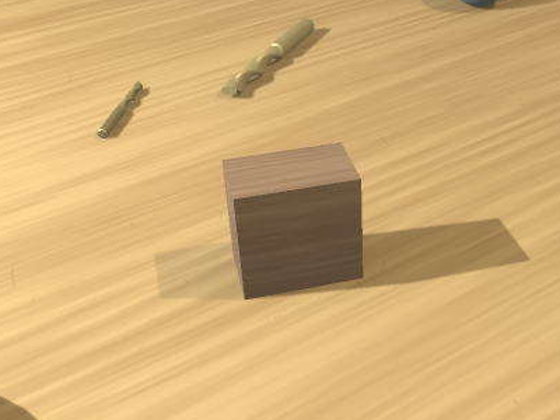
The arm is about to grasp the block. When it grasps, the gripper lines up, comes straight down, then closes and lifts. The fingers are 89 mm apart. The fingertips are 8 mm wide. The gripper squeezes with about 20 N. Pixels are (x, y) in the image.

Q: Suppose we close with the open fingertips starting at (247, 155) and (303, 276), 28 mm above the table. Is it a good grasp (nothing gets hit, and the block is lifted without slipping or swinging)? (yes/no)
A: yes
